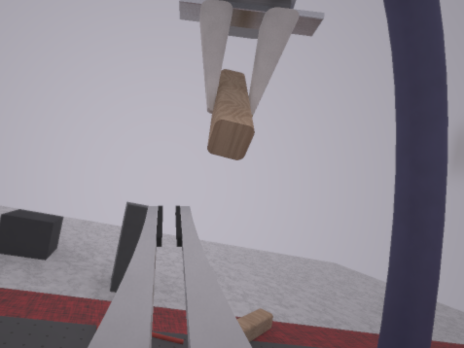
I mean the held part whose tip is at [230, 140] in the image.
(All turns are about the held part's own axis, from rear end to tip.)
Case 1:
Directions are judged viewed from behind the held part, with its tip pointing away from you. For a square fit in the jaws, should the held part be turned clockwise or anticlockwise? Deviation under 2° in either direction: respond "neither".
clockwise
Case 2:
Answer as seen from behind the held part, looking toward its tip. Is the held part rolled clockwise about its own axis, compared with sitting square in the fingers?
no
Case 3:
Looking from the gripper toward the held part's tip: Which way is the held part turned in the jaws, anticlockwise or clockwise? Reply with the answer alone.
anticlockwise
